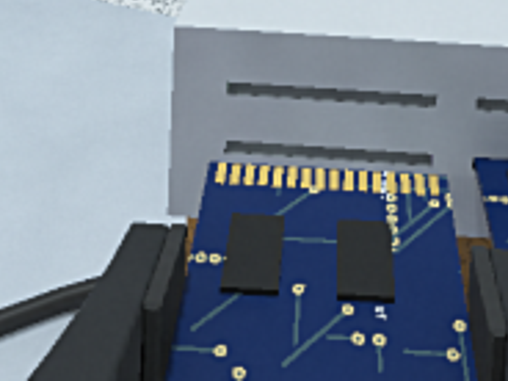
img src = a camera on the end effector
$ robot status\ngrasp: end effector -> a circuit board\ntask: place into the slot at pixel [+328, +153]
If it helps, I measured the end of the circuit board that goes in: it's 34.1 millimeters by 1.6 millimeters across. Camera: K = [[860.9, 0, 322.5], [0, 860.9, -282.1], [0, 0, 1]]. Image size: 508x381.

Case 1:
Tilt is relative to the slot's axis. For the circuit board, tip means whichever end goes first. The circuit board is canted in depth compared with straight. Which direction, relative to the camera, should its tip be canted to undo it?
Away from the camera
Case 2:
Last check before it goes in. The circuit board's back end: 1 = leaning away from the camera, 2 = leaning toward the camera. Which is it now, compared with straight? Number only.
1
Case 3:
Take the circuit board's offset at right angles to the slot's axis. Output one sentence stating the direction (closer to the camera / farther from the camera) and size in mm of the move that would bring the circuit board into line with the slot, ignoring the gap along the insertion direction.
Move it 9 mm farther from the camera.
